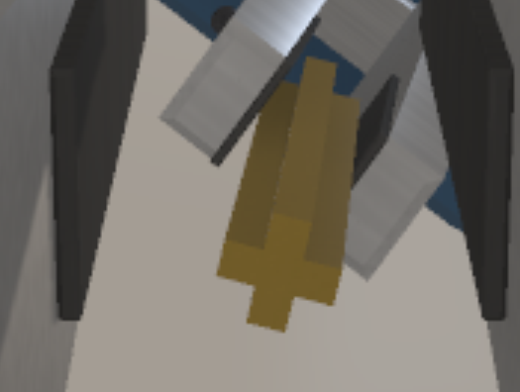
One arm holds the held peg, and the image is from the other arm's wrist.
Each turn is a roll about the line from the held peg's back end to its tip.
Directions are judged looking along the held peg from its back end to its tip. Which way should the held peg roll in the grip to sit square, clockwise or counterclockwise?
counterclockwise

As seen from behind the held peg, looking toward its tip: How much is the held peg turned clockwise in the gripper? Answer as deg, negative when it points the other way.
22
